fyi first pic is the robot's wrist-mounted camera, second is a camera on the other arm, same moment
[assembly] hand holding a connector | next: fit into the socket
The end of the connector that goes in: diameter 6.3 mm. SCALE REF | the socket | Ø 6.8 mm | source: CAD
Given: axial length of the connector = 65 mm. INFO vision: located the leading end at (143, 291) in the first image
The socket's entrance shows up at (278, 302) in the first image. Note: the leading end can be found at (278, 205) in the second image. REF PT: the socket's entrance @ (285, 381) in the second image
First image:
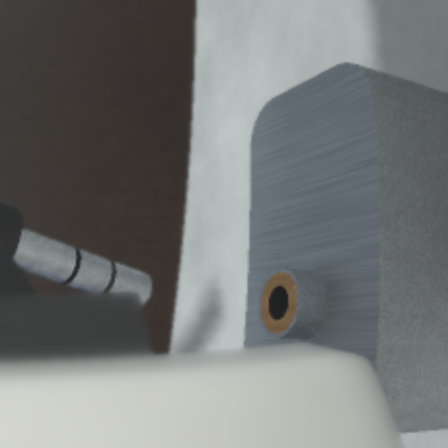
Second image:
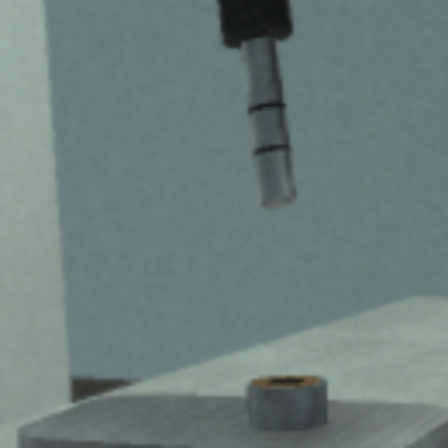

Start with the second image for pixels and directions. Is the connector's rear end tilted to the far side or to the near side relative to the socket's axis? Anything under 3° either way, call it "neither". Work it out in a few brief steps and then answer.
If it were straight, the connector would be seen about 86° from end-on
It's seen about 101° from end-on
Its rear end leans 101 - 86 = 15° to the far side, so its leading end points to the near side
So: far side
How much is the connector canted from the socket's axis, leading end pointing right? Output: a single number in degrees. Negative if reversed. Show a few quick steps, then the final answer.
Leading end at (278, 205)
30 mm back along its center line: (257, 37)
If it were straight, that would be at (270, 28)
The difference has a component of 13.1 px left
At about 5.96 px/mm, that's 13.1 / 5.96 = 2.2 mm
Its rear end leans asin(2.2 / 30) = 4° that way, so its leading end points right
So: 4
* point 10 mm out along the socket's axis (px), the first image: (238, 299)
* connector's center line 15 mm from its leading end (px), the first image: (77, 268)
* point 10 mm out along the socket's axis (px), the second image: (283, 325)
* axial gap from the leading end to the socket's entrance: 30.8 mm
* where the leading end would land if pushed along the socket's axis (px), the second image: (286, 381)
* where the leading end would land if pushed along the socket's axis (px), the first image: (278, 303)
